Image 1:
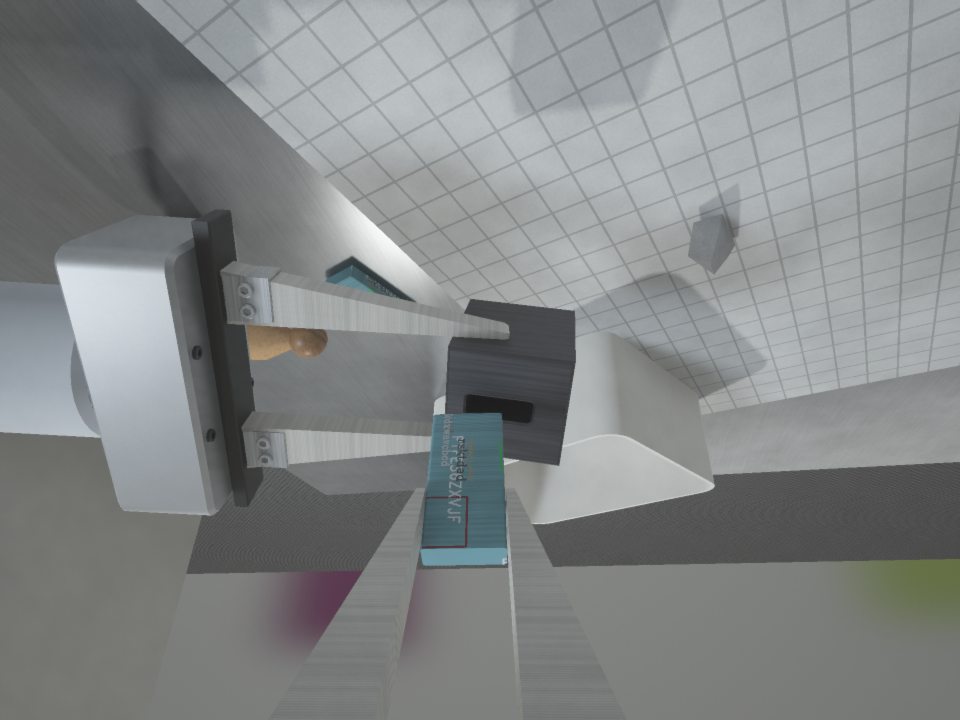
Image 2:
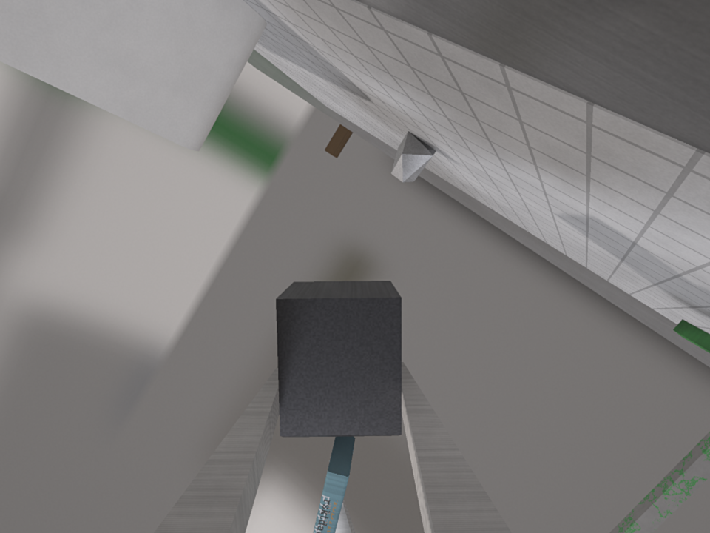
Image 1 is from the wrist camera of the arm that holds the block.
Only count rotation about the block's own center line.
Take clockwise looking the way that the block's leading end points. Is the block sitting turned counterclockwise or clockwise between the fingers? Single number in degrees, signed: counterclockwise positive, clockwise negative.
+2

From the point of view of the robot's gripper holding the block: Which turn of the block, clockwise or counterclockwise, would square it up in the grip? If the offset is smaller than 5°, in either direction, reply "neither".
neither
